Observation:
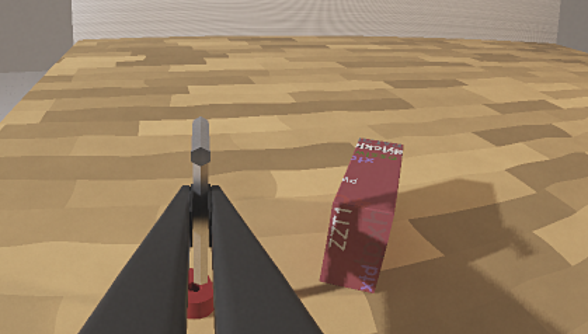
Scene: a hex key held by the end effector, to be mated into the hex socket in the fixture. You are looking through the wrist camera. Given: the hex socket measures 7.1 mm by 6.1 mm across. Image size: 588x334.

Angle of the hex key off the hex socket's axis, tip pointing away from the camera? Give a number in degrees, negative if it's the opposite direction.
0.0
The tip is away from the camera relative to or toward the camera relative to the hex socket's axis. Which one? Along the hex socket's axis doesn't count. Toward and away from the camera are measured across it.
Toward
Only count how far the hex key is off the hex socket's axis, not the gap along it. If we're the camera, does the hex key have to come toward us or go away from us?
away from us
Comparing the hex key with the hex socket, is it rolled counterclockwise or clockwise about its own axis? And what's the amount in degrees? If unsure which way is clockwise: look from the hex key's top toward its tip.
Can't tell exactly from this view: probably between 32.0 degrees clockwise and 2.0 degrees counterclockwise. I'd look again from closer, or from another side.
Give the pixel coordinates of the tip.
(200, 280)
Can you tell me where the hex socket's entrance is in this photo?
(194, 286)
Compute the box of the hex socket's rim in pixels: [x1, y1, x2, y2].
[186, 282, 202, 291]
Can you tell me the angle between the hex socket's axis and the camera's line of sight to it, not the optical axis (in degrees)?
48.3 degrees
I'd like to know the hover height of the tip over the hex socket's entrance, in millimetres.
8.2 mm
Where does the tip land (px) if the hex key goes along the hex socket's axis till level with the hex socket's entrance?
(200, 294)
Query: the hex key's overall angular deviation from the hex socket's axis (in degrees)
0.0 degrees
